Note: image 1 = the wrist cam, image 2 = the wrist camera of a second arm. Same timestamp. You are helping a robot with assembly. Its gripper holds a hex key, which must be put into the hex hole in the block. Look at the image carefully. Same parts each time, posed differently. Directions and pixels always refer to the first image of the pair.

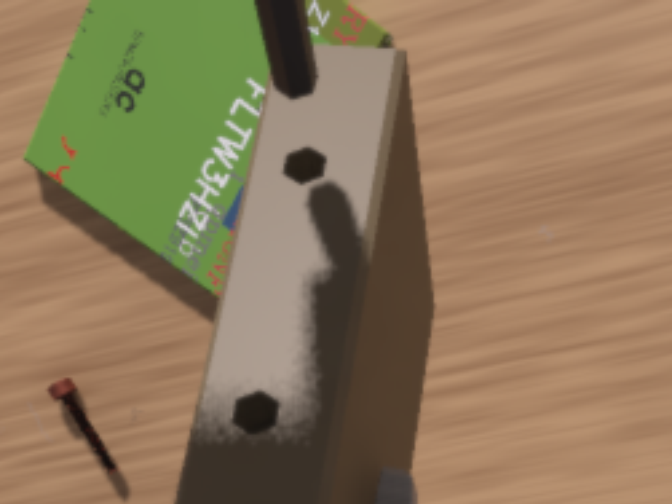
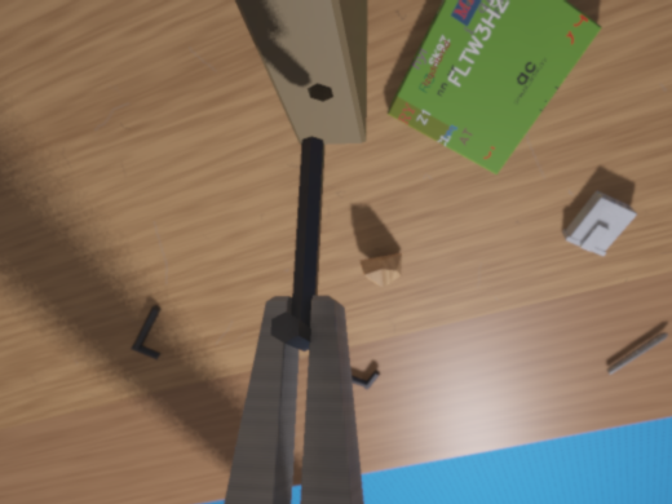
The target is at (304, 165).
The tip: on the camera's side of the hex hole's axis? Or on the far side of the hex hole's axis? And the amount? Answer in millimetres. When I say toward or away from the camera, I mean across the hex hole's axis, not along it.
0 mm

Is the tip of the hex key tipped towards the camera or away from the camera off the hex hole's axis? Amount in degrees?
1.3 degrees towards

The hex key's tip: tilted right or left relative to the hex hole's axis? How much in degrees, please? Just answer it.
2.1 degrees left

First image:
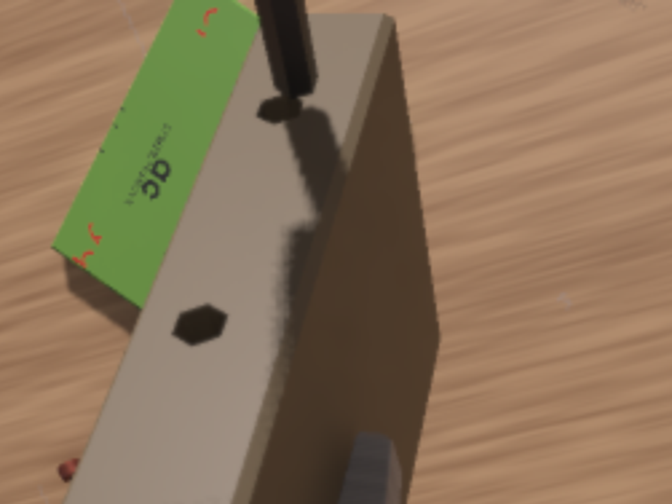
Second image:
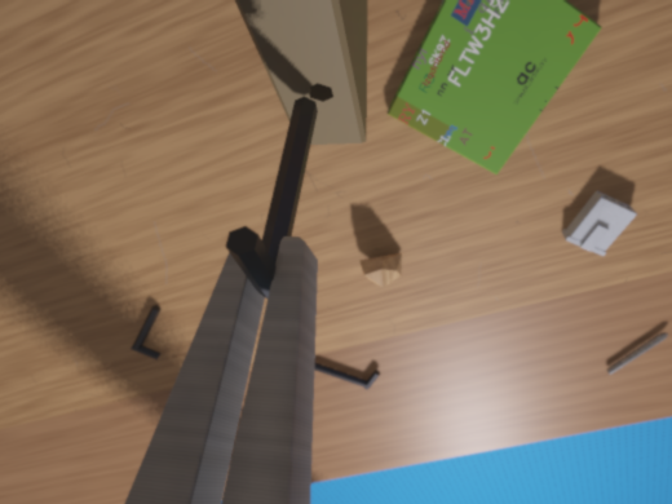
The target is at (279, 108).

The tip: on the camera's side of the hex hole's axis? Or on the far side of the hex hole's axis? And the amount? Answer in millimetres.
1 mm to the camera's side

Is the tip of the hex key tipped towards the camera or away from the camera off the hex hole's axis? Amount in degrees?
10.7 degrees away

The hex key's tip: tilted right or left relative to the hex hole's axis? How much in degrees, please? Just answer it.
1.8 degrees left

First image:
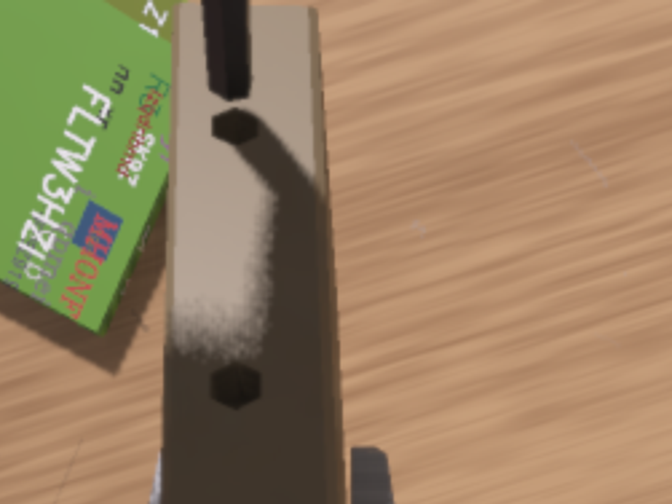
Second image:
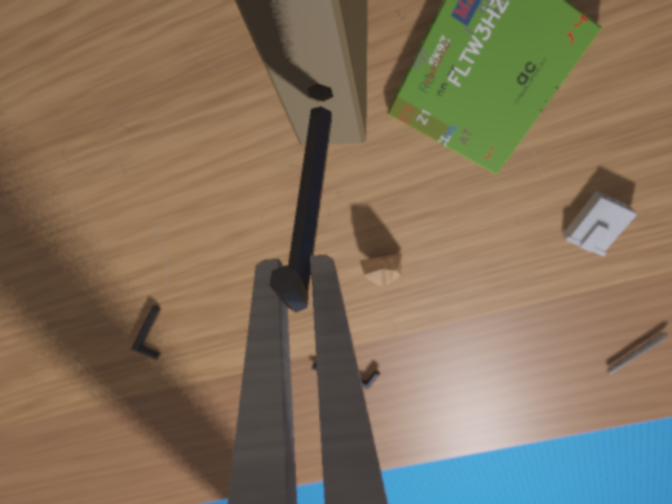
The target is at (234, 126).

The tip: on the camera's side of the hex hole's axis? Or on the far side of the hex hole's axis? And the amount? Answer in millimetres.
2 mm to the far side

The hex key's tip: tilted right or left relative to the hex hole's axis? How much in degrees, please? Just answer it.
5.8 degrees left

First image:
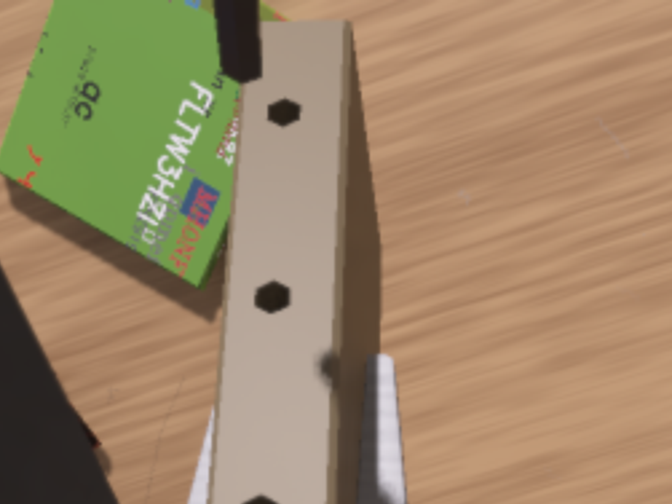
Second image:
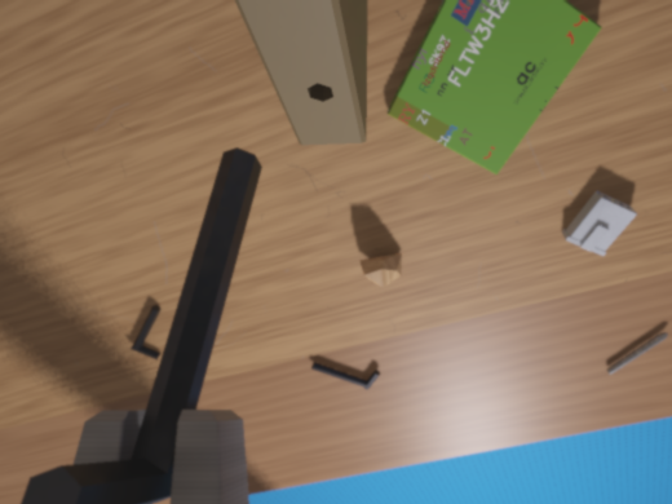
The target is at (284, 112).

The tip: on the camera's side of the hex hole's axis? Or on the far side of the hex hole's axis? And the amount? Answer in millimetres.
26 mm to the camera's side

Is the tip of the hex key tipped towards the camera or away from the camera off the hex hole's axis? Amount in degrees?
5.6 degrees away

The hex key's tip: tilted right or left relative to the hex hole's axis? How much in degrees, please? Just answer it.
8.3 degrees left

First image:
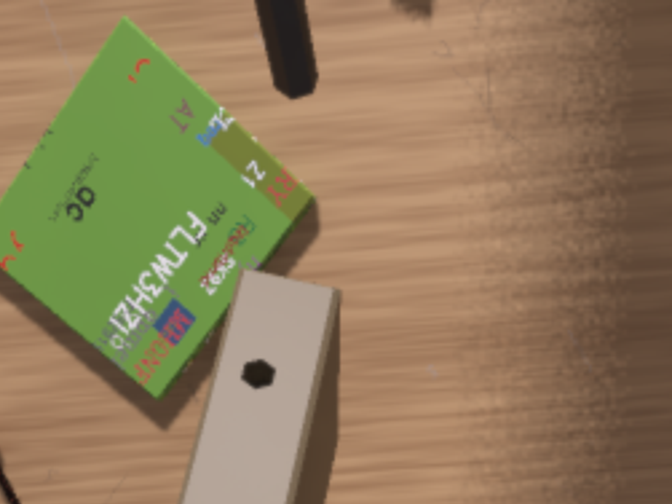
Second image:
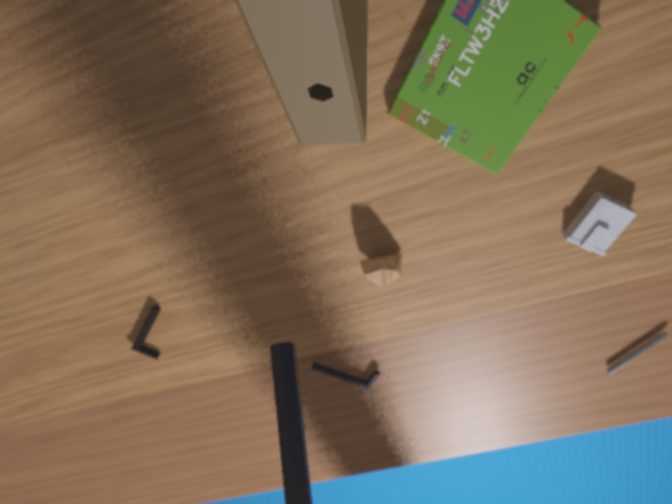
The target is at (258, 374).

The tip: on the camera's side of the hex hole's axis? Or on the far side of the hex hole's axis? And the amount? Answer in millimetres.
2 mm to the far side

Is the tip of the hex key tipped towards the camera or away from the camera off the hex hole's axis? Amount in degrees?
2.3 degrees towards

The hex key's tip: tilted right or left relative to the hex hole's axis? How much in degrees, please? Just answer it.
8.3 degrees right
